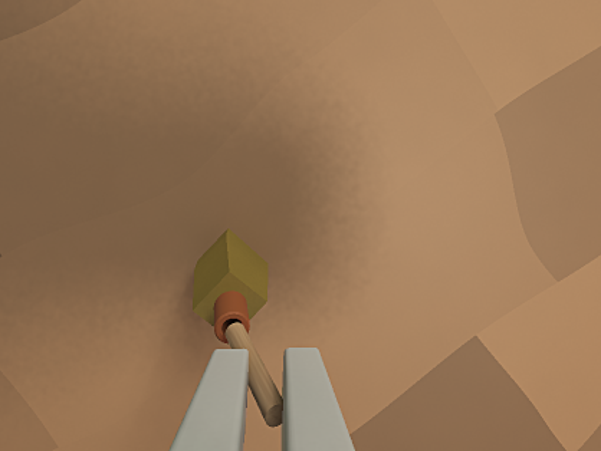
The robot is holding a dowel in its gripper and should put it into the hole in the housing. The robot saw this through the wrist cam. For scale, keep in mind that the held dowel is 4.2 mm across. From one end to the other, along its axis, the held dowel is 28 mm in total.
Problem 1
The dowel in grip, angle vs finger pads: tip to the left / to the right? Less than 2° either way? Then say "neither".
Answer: left

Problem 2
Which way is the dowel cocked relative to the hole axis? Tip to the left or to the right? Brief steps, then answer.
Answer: Tip at x=234, y=331
20 mm back along its center line: x=263, y=388
If it were straight, that would be at x=240, y=391
The difference has a component of 23.4 px to the right
At about 5.68 px/mm, that's 23.4 / 5.68 = 4.1 mm
Its rear end leans asin(4.1 / 20) = 12° that way, so its tip points to the left
Answer: left

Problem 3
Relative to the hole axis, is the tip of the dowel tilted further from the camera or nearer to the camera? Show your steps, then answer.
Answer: Tip at x=234, y=331
20 mm back along its center line: x=263, y=388
If it were straight, that would be at x=240, y=391
The difference has a component of 2.7 px further from the camera
At about 4.96 px/mm, that's 2.7 / 4.96 = 0.5 mm
Its rear end leans asin(0.5 / 20) = 1° that way, so its tip points nearer to the camera
Answer: nearer

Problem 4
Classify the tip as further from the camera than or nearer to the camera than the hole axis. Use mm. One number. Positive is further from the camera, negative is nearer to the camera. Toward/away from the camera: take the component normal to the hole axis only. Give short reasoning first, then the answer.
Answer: Tip at x=234, y=331, hole at x=232, y=328
Gap along the axis ≈ 2.5 mm
Pushed straight in, it lands at x=234, y=325
Its miss has a component of 2.6 px nearer to the camera
Scale that way ≈ 4.21 px/mm
Offset = 2.6 / 4.21 = 0.6 mm
Answer: -0.6
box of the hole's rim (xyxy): [221, 319, 242, 338]
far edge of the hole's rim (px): x=233, y=338
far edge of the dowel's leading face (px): x=235, y=340
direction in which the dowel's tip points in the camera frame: [-0.45, -0.16, 0.88]
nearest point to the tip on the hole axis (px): x=232, y=334
